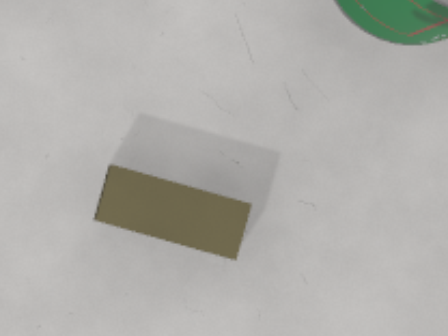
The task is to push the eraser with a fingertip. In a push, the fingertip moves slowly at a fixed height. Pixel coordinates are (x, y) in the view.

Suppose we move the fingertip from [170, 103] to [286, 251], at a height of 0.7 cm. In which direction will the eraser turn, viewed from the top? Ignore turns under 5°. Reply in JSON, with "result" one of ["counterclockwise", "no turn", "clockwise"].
{"result": "clockwise"}
